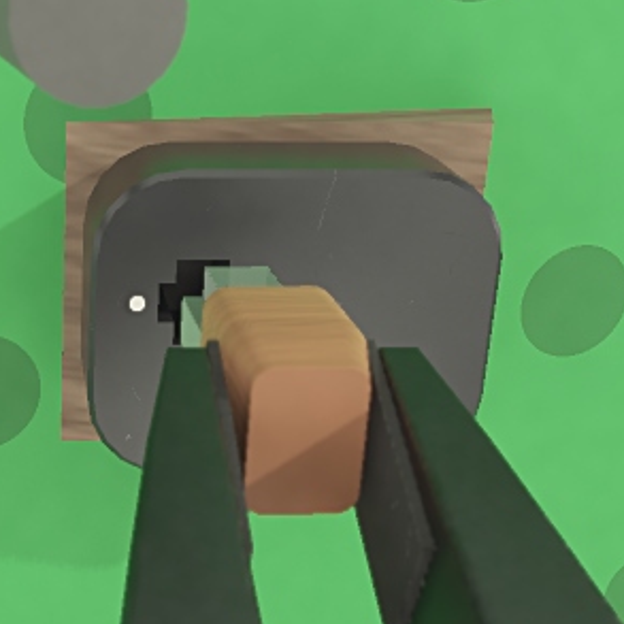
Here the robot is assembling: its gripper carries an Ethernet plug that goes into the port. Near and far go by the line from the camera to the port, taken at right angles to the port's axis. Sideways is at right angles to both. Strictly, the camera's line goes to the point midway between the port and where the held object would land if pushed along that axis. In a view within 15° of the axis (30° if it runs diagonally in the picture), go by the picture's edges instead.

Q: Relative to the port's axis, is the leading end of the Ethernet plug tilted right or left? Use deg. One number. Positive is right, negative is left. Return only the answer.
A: -1.9

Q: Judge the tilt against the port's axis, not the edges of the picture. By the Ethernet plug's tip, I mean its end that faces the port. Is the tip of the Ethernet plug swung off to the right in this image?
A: No.

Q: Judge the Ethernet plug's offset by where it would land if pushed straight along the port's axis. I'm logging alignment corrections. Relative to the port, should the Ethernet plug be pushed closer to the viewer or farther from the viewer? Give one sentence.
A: It should be pushed farther from the viewer.

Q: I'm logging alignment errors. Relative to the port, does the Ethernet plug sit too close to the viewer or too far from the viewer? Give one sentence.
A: It sits too close to the viewer.

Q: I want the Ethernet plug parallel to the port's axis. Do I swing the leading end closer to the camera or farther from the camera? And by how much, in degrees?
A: 0.9 degrees farther

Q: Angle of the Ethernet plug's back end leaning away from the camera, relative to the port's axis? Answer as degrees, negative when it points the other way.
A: 0.9
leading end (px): (232, 318)
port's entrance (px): (201, 303)
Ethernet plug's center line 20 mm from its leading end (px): (273, 387)
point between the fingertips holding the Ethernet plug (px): (280, 391)
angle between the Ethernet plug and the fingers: 22.2 degrees
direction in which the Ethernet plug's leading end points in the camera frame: [-0.04, -0.38, 0.92]
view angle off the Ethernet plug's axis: 22.1 degrees
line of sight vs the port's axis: 20.0 degrees
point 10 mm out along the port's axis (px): (211, 327)
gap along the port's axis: 34.6 mm
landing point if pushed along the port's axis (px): (191, 232)
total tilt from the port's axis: 2.1 degrees
